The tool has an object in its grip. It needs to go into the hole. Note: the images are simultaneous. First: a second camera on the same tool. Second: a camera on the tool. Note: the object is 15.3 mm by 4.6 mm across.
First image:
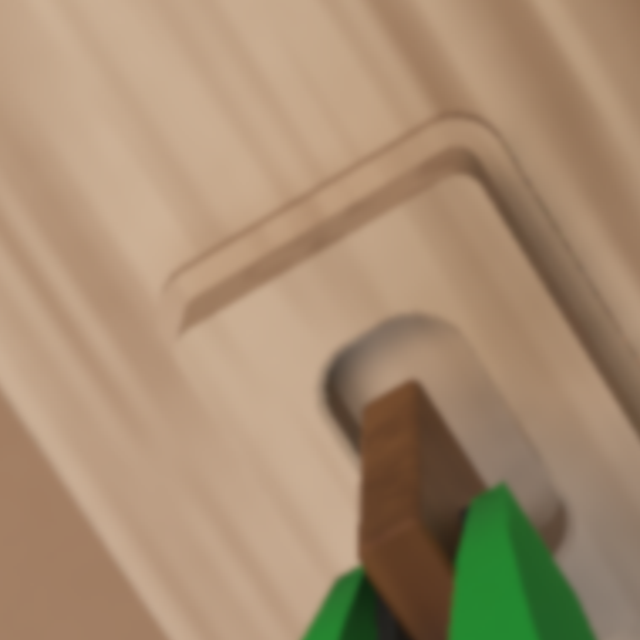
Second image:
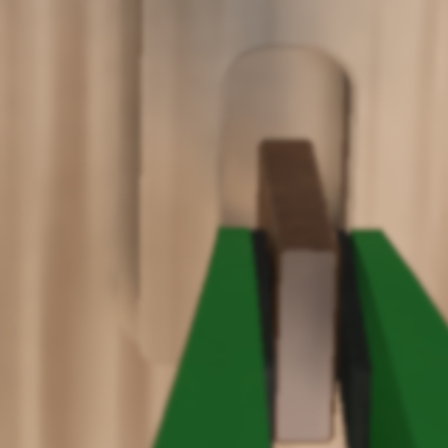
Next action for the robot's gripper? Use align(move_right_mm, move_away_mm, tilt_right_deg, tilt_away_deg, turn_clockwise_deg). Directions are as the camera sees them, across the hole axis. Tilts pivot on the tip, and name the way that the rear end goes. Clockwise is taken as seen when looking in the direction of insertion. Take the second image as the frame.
align(1.1, -1.6, 0, 0, 0)
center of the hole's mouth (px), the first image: (446, 460)
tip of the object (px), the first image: (445, 480)
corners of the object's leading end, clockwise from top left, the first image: (358, 406), (415, 373), (531, 552), (473, 584)
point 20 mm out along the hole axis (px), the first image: (451, 568)
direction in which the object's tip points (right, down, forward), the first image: [0.02, -0.26, 0.97]
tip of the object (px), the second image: (283, 225)
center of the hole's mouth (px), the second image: (286, 170)
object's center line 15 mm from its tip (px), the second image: (295, 291)
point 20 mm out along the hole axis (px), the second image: (302, 251)
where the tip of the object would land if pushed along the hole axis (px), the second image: (277, 190)
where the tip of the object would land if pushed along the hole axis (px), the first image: (443, 435)
